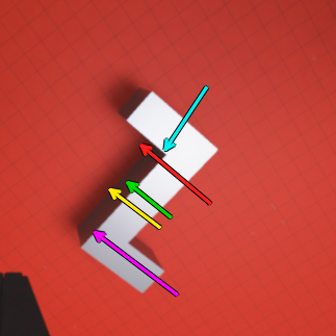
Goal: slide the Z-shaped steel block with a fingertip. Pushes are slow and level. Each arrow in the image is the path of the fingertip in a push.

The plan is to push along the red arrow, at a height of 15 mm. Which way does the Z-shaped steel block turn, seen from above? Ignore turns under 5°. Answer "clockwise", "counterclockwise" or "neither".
counterclockwise
